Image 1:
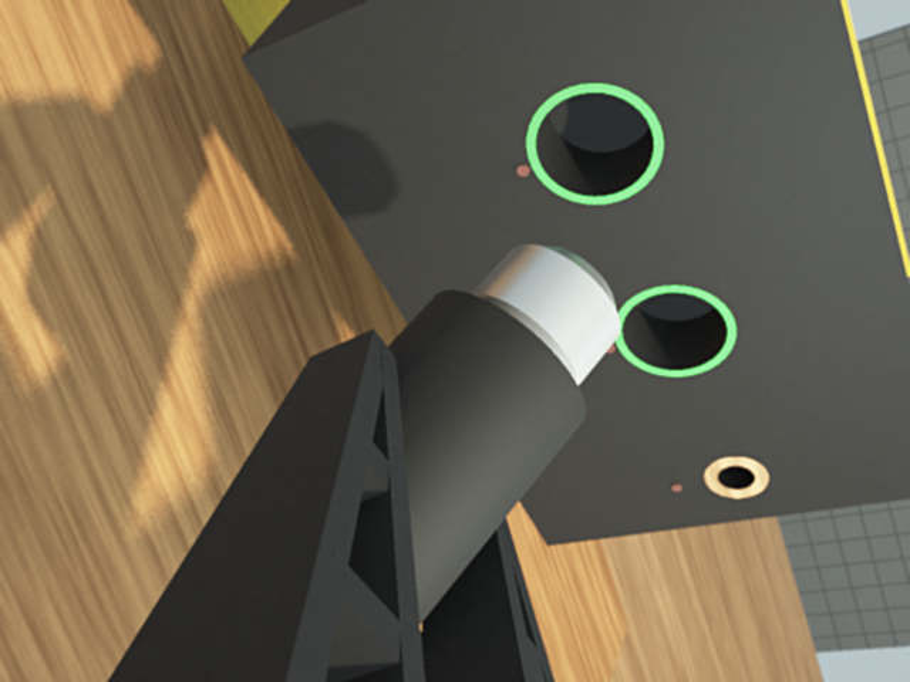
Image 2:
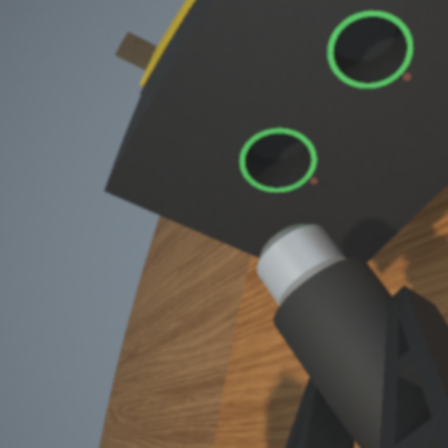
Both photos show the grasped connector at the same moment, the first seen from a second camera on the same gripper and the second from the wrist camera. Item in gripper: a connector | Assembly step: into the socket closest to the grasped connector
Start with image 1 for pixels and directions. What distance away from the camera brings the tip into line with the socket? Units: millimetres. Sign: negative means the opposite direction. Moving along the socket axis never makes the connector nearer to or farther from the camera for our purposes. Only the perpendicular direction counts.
-0.8

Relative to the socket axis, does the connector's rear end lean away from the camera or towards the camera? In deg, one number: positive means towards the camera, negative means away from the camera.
-20

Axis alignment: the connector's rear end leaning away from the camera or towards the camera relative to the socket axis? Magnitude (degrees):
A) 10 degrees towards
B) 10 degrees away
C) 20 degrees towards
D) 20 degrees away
D

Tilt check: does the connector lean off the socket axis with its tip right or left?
Right

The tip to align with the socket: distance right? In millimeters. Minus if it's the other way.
-0.4
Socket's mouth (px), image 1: (594, 146)
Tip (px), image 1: (574, 282)
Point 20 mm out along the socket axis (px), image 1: (581, 220)
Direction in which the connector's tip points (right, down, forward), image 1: [0.63, -0.69, 0.35]
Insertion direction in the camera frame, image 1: [0.21, -0.65, 0.73]
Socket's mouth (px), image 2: (278, 161)
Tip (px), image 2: (284, 243)
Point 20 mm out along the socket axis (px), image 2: (280, 209)
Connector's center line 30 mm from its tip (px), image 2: (364, 355)
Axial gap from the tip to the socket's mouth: 32.6 mm
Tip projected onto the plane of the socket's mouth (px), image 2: (280, 159)
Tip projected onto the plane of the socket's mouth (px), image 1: (596, 151)

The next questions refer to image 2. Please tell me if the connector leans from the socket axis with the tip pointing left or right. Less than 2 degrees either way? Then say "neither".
Left
